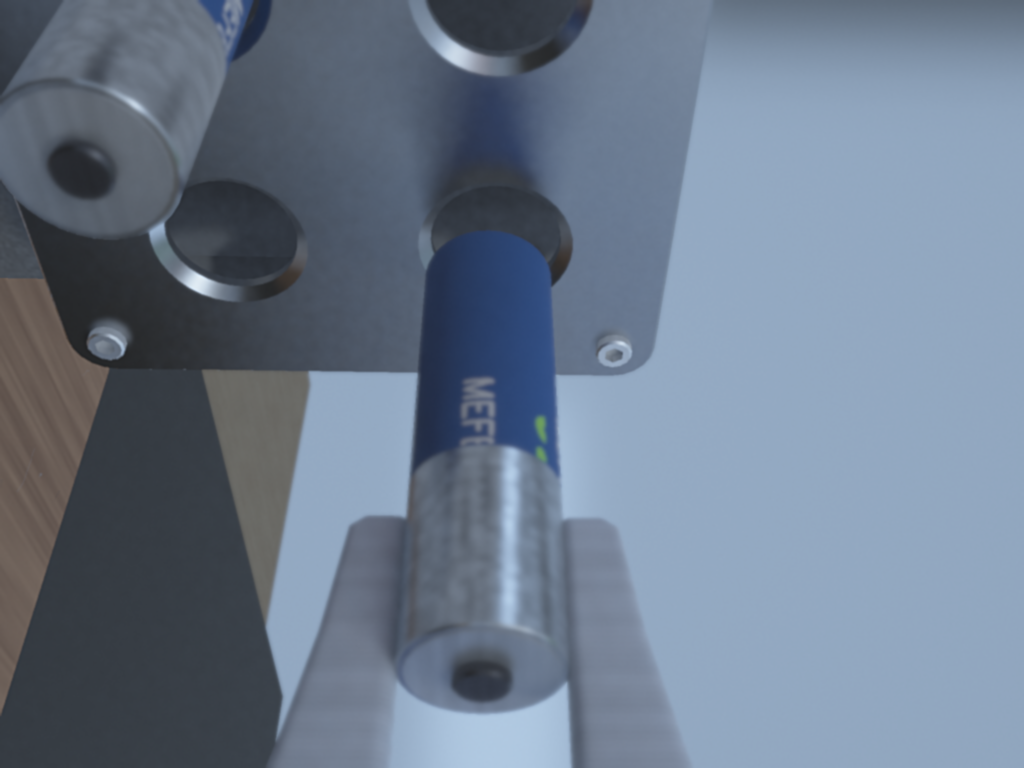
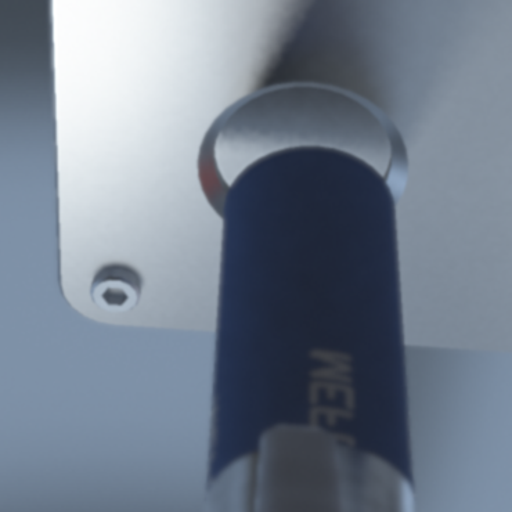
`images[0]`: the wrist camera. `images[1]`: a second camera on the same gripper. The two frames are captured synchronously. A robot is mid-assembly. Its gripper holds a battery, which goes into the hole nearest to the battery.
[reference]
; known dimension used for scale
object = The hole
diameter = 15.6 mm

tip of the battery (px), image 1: [488, 279]
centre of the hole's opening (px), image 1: [495, 247]
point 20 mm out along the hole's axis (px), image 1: [495, 364]
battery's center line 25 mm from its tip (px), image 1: [485, 442]
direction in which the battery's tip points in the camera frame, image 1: [-0.01, -0.71, 0.71]
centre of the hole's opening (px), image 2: [302, 169]
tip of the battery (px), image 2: [309, 211]
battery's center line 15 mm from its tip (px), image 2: [309, 338]
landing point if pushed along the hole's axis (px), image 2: [309, 162]
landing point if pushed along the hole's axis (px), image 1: [488, 244]

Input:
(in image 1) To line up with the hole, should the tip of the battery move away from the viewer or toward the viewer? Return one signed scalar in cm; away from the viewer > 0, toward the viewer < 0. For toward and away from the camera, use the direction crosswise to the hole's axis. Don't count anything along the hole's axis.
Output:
0.0

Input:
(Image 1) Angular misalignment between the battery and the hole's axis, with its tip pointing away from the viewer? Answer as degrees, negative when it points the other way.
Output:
0

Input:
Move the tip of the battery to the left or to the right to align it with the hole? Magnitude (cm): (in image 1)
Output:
0.1 cm right
